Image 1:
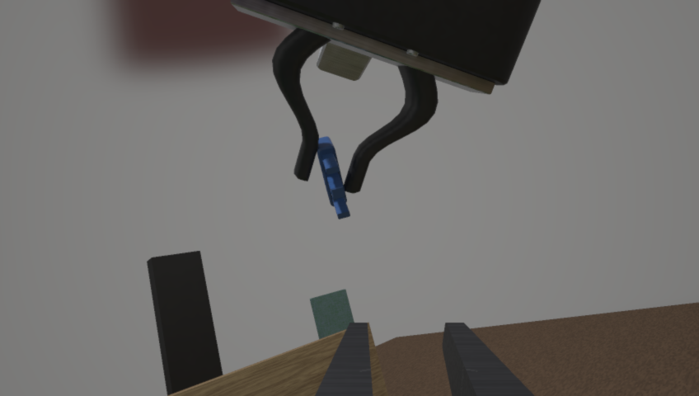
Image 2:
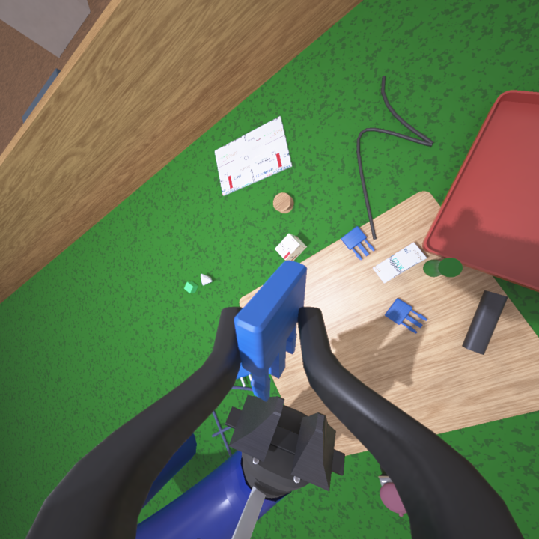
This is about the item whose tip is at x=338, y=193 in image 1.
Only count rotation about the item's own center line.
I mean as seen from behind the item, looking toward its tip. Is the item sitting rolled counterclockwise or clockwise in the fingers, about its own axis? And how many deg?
clockwise, 30°

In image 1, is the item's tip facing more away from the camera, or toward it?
toward
